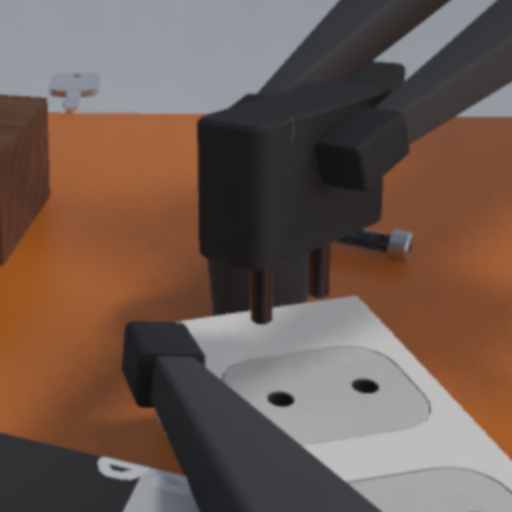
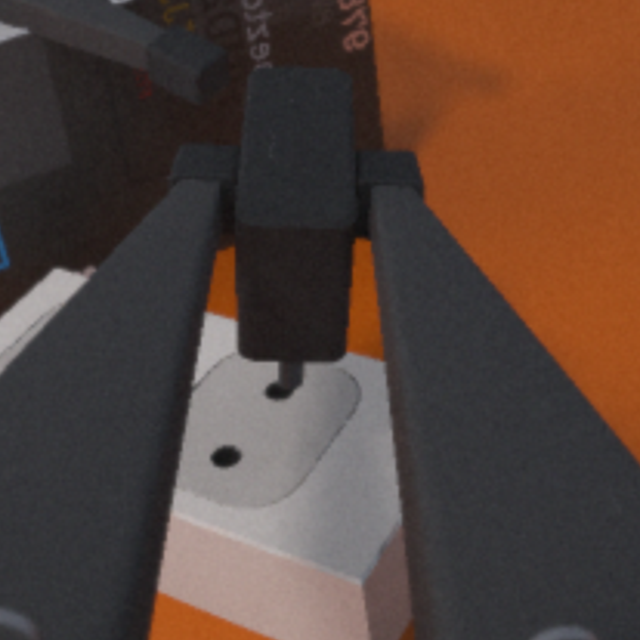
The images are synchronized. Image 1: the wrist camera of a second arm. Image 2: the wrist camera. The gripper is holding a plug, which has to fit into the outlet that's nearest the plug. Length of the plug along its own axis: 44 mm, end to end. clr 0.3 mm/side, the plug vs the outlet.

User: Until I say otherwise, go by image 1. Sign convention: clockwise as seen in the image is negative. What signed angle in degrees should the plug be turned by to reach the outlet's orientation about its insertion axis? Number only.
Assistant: -29
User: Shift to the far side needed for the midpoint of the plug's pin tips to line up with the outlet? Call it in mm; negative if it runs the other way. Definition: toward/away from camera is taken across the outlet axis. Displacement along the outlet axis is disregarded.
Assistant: -4.2
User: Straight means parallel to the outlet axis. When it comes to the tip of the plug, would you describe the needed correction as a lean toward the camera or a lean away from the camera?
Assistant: Away
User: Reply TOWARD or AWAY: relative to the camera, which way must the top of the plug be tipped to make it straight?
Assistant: TOWARD
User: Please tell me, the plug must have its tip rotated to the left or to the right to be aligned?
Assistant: To the left.
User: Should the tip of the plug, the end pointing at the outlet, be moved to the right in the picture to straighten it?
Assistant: No
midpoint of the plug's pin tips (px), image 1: [290, 308]
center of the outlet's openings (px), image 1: [323, 392]
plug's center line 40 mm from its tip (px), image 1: [293, 123]
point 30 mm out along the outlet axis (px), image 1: [337, 271]
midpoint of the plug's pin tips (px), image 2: [291, 343]
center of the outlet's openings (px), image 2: [253, 422]
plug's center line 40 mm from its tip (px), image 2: [297, 159]
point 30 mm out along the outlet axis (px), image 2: [227, 296]
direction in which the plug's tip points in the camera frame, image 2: [-0.03, 0.82, 0.57]
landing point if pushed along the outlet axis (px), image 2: [303, 414]
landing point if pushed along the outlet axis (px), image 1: [284, 376]
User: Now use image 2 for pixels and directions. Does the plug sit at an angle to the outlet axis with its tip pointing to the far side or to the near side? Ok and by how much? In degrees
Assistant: far side, 6°
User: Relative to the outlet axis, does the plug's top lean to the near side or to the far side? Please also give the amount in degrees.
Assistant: near side, 6°
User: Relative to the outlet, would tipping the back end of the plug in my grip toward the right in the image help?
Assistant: No
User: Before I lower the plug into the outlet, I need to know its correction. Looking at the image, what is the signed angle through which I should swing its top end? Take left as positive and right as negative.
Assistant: 8°
